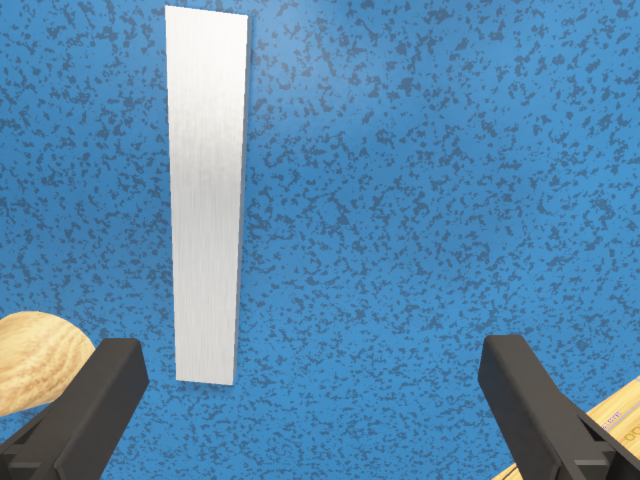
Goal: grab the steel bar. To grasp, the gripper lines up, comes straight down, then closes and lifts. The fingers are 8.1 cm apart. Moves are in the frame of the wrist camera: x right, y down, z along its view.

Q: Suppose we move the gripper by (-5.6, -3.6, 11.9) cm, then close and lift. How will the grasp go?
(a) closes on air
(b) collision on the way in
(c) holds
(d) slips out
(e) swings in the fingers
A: c

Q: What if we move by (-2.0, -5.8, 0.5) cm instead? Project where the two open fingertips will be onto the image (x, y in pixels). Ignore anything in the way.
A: (73, 129) and (392, 124)
